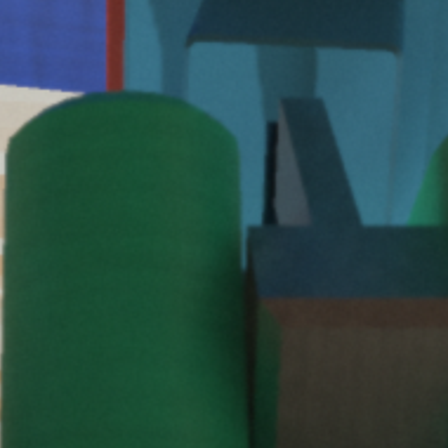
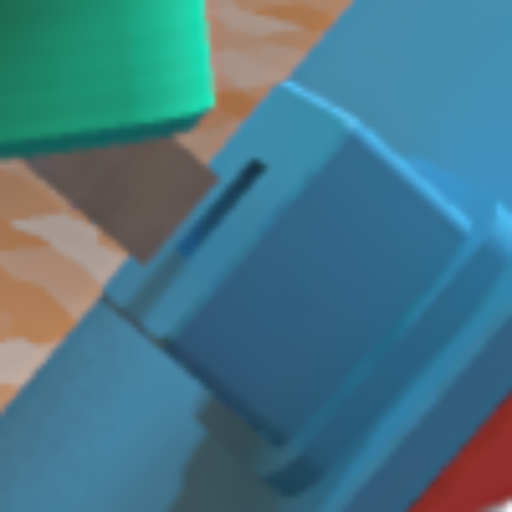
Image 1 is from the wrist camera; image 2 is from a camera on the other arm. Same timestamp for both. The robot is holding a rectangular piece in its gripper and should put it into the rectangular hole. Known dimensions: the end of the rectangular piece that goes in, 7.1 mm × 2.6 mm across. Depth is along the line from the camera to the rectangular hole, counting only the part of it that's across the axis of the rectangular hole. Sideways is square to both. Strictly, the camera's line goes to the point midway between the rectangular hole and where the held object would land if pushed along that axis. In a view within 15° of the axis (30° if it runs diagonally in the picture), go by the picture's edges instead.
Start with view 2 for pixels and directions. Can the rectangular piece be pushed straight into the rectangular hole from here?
No. Tilt the rectangular piece's tail end 9° toward the viewer, pivoting on its tip. Shift the rectangular piece 2.2 mm toward the top of the picture and 0.6 mm toward the viewer. Then slide it straight in.
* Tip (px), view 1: (298, 152)
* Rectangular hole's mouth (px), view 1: (286, 177)
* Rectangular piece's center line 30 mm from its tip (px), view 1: (359, 383)
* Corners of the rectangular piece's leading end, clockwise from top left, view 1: (279, 97), (322, 97), (316, 205), (274, 205)
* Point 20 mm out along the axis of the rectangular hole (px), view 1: (259, 315)
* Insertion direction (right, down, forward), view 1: [0.16, -0.43, 0.89]
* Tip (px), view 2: (178, 220)
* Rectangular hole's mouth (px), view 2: (220, 208)
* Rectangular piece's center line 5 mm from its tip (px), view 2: (118, 168)
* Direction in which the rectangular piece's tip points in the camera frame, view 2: [0.76, 0.63, 0.19]
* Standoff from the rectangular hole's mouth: 1.3 mm
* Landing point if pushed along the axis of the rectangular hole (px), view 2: (193, 233)
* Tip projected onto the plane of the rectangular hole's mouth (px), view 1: (299, 145)
